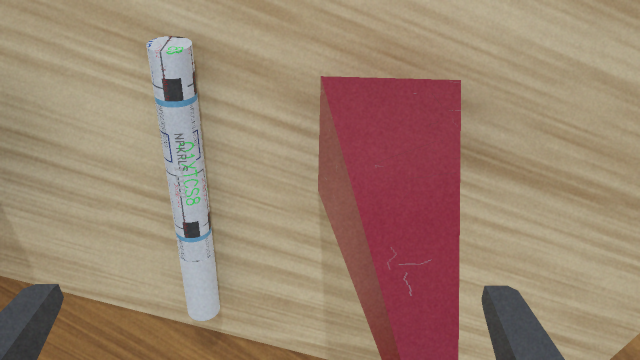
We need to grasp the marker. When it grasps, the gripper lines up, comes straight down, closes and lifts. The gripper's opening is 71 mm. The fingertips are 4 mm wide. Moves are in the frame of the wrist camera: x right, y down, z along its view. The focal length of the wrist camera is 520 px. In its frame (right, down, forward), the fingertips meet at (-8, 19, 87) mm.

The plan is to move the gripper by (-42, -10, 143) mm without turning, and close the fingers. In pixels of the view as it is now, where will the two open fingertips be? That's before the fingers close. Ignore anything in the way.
(126, 200) and (285, 200)

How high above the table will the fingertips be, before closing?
6 mm

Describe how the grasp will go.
It's held firmly, and lifts cleanly.

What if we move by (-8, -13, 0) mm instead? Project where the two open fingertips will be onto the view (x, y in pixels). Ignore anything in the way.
(12, 212) and (433, 213)
